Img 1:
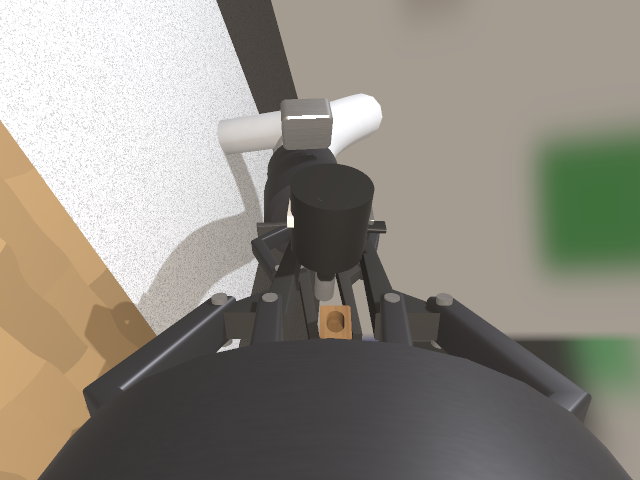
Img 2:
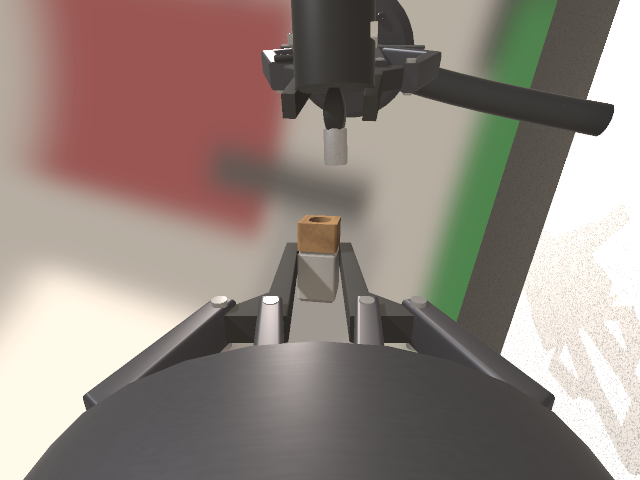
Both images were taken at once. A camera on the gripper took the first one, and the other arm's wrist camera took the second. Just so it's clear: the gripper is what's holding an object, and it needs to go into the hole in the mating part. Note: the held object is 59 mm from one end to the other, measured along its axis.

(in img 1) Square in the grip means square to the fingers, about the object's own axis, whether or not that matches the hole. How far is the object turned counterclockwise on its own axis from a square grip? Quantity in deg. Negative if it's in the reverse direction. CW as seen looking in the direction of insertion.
+0.1
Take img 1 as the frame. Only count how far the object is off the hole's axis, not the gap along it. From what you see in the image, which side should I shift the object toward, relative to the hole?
The right
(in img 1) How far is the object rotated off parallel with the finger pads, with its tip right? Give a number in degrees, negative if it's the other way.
-3.7
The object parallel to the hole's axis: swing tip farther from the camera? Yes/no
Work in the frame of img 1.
Yes
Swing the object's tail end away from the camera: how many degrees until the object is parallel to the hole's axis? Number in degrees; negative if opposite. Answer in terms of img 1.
-2.6
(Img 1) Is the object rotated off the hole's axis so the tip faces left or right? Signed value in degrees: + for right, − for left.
-2.3
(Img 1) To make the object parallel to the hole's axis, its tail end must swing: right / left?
Left
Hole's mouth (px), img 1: (335, 321)
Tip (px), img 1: (324, 291)
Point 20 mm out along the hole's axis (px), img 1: (336, 297)
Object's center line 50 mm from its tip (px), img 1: (330, 204)
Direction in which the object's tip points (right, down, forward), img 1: [-0.04, 0.76, 0.65]
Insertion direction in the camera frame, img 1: [0.00, 0.73, 0.68]
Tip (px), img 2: (335, 164)
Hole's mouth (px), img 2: (320, 219)
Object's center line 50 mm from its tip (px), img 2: (333, 26)
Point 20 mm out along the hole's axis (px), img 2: (321, 172)
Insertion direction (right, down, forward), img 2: [-0.02, 0.97, 0.24]
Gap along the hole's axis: 23.3 mm
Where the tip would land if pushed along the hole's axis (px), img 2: (334, 220)
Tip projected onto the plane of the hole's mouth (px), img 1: (323, 319)
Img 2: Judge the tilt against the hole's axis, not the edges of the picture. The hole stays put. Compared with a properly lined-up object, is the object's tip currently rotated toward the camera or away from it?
The tip is rotated 2.2° away from the camera.
